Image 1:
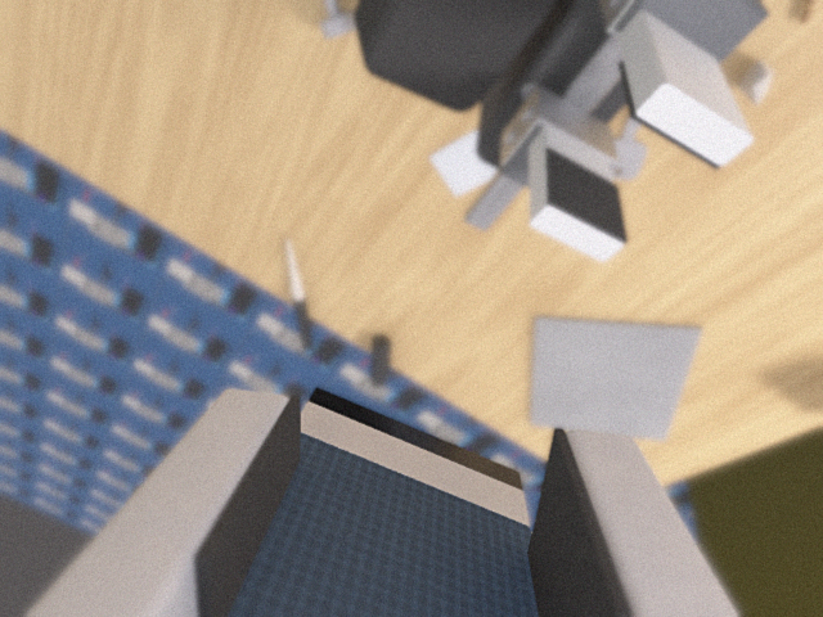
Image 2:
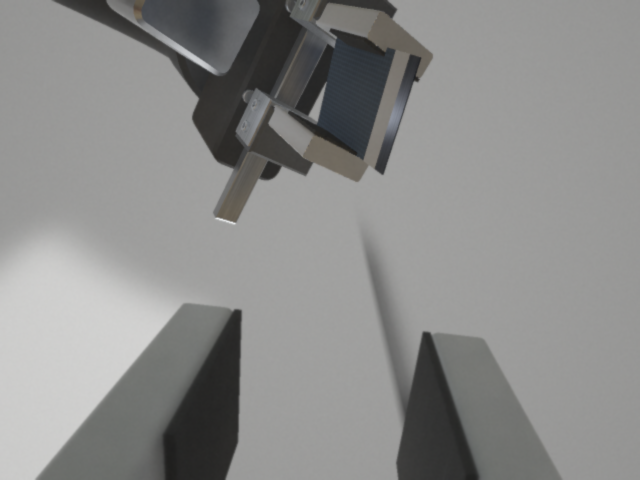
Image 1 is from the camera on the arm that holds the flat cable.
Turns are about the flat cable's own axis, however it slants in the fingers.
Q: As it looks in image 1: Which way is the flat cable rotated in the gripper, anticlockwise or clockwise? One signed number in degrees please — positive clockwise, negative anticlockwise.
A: 18
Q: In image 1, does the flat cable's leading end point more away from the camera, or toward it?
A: Away
